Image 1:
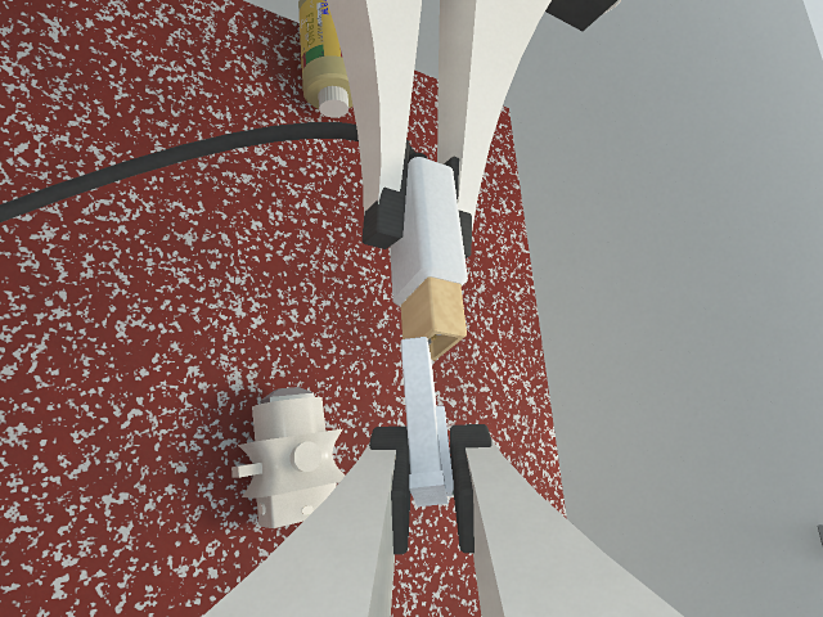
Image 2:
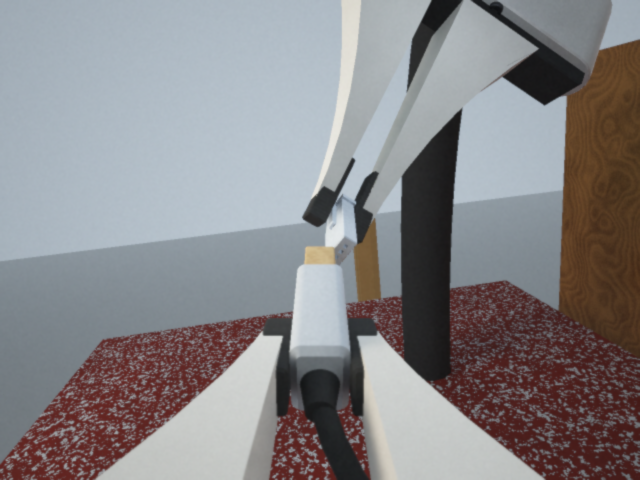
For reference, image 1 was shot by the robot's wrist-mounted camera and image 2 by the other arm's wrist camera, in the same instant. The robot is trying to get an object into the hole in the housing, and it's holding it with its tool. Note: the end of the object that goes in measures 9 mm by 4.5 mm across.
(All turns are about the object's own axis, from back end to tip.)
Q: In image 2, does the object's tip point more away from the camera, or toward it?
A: toward
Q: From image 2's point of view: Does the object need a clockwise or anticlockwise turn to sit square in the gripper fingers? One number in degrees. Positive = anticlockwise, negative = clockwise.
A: 4
